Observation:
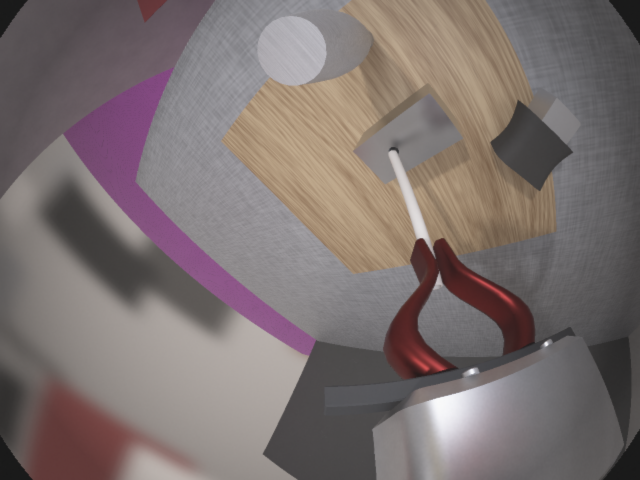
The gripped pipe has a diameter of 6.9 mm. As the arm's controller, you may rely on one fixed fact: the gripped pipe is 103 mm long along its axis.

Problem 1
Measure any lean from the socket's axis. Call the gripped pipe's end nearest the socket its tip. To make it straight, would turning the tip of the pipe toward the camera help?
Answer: No

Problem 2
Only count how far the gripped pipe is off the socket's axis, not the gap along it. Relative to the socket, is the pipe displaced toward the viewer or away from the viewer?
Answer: Toward the viewer

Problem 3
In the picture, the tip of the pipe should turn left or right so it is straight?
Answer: right

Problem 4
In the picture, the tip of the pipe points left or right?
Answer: left

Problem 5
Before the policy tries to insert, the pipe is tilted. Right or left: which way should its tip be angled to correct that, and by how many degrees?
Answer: Right, 22 degrees
